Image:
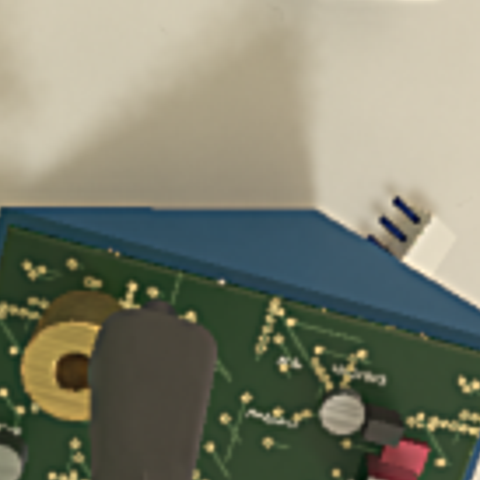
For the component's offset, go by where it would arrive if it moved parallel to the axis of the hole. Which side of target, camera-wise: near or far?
Near.
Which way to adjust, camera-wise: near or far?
Far.
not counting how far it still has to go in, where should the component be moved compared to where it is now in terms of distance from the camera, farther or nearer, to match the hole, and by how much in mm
farther, 12.4 mm
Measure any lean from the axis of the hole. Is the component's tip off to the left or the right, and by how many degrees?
The left, 4°
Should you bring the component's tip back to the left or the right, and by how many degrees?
The right, 4°
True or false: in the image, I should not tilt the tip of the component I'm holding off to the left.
True
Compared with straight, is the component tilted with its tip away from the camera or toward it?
It's tilted with its tip toward the camera.
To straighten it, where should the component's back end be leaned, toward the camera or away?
It should be leaned toward the camera.
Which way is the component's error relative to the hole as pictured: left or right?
Right
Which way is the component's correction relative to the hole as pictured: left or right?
Left
